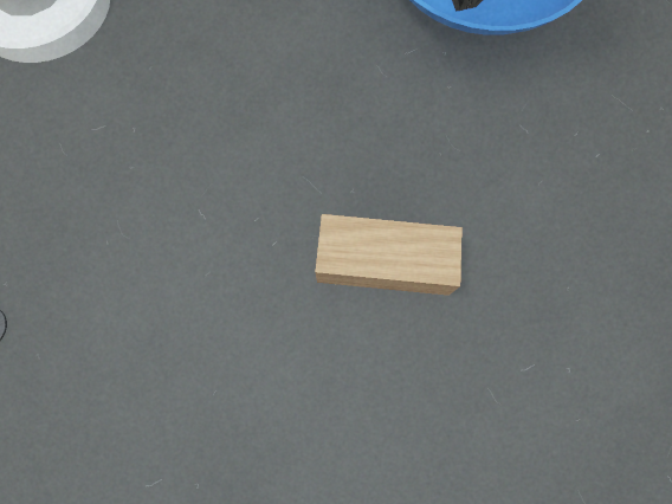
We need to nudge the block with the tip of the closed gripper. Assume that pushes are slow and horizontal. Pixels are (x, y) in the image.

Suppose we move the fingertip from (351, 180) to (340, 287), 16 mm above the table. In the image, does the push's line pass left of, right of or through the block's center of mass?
Left of it

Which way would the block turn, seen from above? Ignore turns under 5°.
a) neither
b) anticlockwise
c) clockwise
b
